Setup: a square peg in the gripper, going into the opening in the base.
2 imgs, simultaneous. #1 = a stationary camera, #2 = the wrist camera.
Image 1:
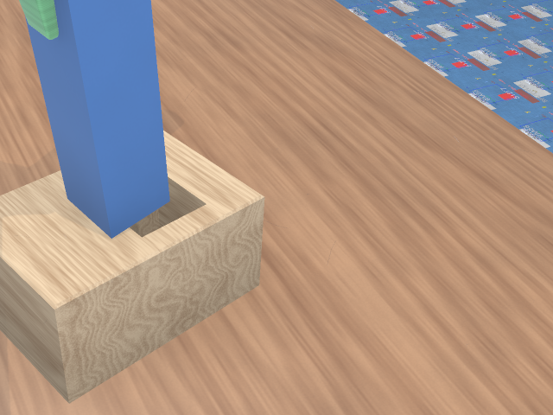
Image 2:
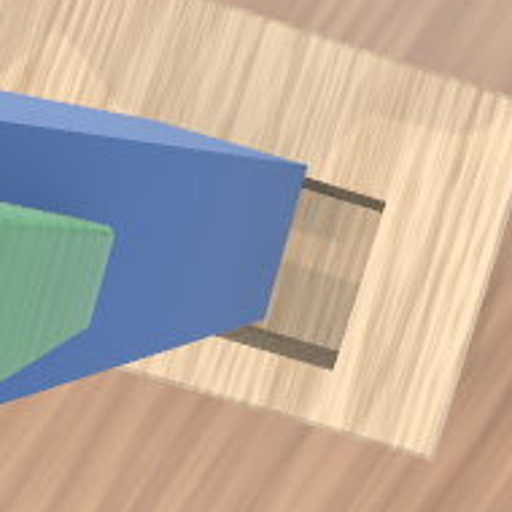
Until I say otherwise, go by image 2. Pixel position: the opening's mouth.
(273, 259)
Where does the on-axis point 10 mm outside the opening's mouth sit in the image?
(266, 259)
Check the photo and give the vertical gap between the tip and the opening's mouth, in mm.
3.0 mm
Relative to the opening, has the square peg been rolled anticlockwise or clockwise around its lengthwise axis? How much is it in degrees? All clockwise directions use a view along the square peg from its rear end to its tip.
Anticlockwise, 1°
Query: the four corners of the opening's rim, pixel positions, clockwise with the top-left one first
(214, 148), (386, 201), (333, 371), (159, 319)
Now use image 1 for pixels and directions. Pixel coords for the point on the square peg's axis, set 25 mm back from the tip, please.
(110, 151)
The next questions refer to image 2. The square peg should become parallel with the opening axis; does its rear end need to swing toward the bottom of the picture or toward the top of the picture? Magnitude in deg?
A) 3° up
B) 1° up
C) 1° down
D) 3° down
A
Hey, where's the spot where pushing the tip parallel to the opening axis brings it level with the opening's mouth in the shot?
(215, 220)
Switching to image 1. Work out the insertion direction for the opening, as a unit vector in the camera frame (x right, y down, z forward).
[-0.06, 0.79, 0.60]
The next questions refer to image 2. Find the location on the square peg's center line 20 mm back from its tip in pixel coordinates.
(168, 221)
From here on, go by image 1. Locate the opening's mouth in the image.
(149, 201)
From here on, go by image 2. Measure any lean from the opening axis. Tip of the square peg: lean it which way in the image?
Left
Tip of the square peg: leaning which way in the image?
Right
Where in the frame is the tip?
(212, 219)
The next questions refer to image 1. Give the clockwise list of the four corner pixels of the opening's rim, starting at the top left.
(92, 198), (157, 169), (206, 204), (141, 237)
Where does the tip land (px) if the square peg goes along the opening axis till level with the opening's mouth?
(119, 208)
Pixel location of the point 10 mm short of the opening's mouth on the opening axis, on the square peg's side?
(148, 179)
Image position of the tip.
(119, 202)
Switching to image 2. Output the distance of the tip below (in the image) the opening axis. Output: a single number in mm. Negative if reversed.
-6.6
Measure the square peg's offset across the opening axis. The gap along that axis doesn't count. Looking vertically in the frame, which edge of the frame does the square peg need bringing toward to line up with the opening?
The bottom edge
